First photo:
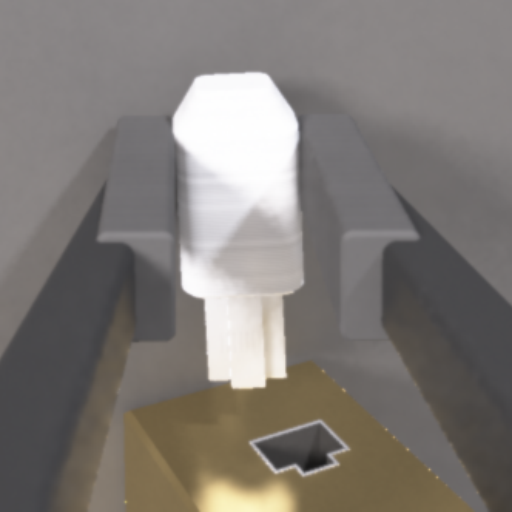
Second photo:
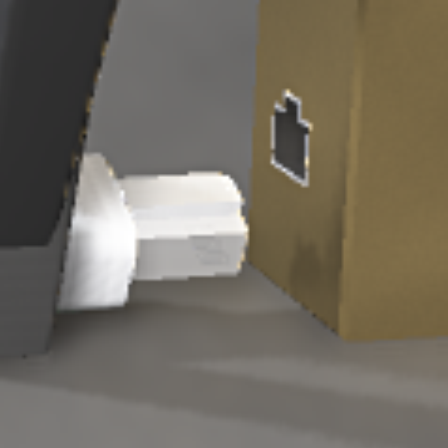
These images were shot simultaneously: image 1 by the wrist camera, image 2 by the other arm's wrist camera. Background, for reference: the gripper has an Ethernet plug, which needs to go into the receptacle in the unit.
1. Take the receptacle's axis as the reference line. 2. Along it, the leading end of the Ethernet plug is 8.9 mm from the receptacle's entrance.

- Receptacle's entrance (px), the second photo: [290, 144]
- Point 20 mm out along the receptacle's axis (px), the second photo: [135, 150]
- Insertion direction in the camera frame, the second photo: [0.97, -0.06, 0.23]
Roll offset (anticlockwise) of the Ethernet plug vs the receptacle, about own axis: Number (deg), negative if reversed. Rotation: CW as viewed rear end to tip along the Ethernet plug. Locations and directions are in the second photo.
-25
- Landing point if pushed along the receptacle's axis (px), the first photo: [246, 421]
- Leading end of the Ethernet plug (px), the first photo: [246, 367]
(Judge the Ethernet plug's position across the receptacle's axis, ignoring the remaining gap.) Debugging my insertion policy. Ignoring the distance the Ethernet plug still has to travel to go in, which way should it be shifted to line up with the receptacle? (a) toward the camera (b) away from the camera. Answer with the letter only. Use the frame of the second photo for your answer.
b
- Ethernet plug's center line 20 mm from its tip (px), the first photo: [240, 245]
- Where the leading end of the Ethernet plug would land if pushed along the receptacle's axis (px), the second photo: [298, 219]
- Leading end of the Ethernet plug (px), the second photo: [229, 222]
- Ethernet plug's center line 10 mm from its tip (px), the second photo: [152, 227]
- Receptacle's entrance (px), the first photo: [298, 445]
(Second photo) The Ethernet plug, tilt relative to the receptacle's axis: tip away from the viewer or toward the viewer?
Away
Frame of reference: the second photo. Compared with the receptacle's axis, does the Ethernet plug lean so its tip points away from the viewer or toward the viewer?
Away
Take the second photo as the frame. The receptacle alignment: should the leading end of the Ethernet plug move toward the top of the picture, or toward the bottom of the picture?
Up
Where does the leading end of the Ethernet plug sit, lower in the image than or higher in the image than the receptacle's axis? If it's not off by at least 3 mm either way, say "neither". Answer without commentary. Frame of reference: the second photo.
Lower
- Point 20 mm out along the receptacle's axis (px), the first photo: [299, 319]
